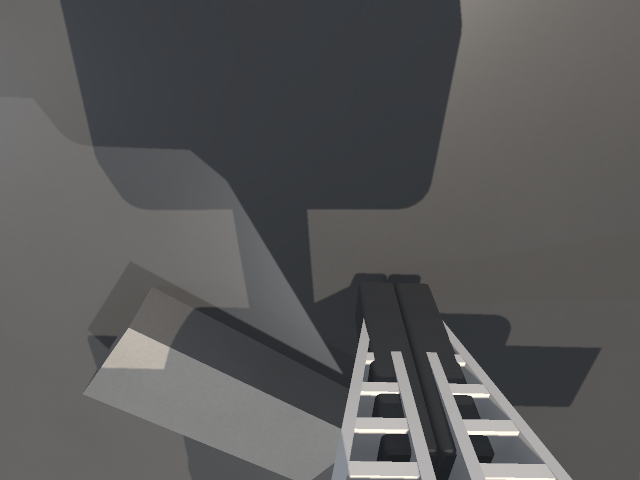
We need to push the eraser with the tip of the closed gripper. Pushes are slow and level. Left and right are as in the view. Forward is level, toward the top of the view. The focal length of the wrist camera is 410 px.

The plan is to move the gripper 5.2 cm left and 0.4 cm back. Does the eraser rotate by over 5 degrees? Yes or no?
Yes

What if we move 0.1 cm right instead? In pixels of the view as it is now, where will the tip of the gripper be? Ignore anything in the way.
[396, 301]

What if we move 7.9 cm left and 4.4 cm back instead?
[78, 433]

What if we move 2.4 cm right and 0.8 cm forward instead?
[510, 269]
